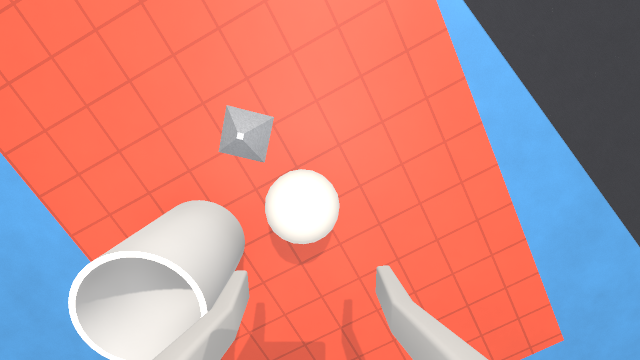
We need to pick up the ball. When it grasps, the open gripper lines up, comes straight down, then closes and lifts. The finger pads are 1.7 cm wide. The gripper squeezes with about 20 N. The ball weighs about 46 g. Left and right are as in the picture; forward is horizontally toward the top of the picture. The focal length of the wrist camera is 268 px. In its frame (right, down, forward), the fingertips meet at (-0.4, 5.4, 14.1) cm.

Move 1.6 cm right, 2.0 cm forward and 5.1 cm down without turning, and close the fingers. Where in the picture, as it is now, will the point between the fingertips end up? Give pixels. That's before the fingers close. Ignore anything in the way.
(335, 212)

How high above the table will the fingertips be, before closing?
3.3 cm

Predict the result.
A finger hits the ball on the way in.

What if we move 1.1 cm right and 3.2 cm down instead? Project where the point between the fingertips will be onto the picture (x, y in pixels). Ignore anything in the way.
(329, 252)

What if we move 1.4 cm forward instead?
(312, 258)

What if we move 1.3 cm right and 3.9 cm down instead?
(331, 248)

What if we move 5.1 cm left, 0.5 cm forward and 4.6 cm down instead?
(236, 238)

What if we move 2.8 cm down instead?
(312, 255)

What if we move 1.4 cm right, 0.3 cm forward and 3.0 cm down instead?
(333, 250)

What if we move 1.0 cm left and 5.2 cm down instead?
(297, 239)
